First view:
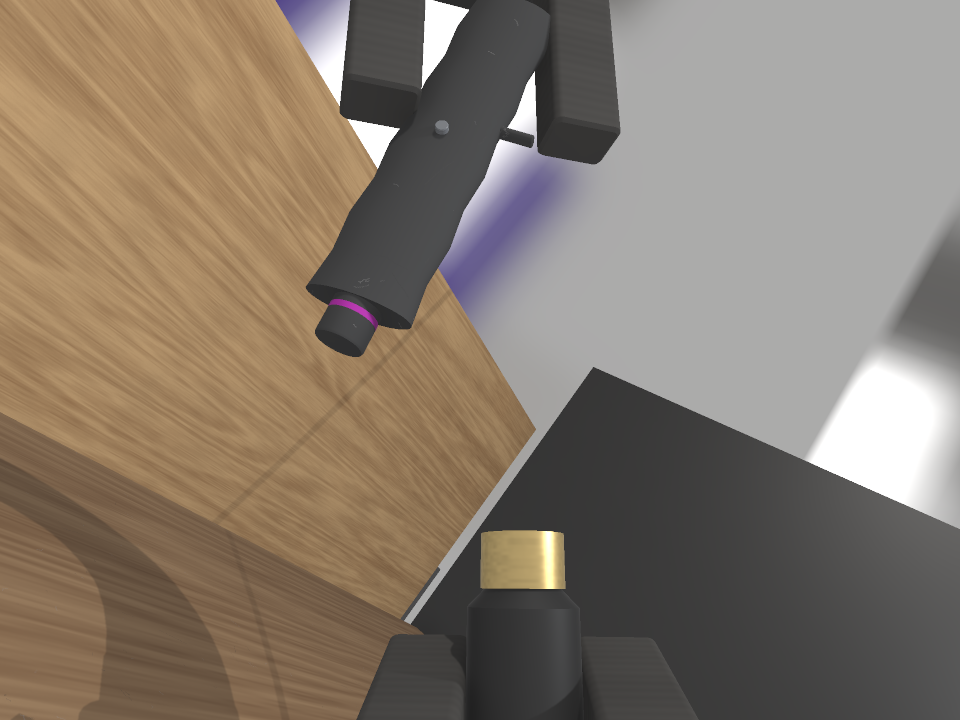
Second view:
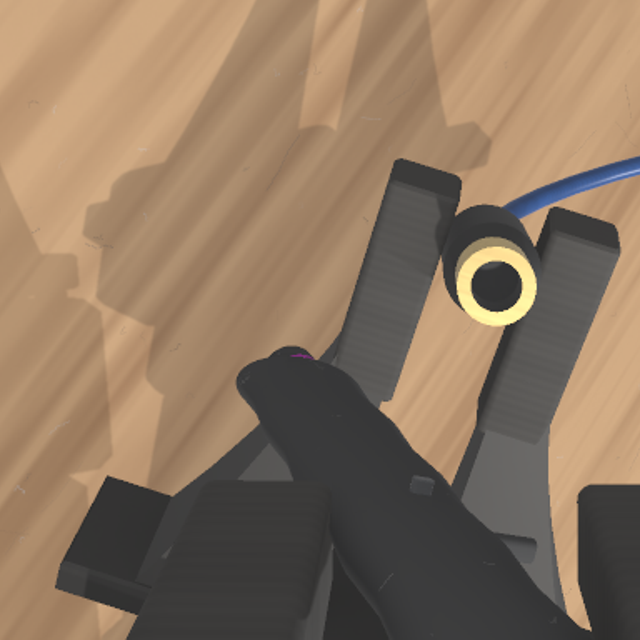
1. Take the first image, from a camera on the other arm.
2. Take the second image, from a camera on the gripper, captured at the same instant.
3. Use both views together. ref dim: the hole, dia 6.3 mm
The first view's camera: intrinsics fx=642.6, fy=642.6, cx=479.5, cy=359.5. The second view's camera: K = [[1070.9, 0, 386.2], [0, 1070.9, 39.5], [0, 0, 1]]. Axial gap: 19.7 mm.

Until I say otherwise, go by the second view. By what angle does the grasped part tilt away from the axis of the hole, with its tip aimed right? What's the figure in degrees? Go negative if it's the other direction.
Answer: -21

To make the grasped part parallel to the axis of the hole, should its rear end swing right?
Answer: No

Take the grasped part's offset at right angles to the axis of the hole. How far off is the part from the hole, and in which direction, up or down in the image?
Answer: 4.5 mm down

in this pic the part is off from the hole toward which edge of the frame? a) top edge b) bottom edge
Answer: b

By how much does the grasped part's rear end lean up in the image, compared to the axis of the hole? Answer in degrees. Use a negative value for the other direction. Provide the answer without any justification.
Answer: -1

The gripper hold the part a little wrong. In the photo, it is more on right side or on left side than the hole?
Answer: Left side

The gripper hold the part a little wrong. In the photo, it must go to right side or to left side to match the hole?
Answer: Right side
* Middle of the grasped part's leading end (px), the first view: (338, 343)
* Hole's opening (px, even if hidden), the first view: (522, 533)
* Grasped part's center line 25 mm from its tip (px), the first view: (426, 178)
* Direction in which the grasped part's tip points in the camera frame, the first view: [-0.37, 0.85, -0.38]
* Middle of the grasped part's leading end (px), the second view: (288, 373)
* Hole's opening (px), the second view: (496, 286)
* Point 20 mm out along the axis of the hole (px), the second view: (510, 333)
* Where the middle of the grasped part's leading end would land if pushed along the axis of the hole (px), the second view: (308, 321)
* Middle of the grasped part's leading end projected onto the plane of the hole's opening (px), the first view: (322, 523)

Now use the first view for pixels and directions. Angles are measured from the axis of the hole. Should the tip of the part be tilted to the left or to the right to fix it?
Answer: The tip should be tilted to the right.

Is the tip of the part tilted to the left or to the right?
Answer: The tip is tilted to the left.

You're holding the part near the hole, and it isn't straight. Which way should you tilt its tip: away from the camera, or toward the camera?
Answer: away
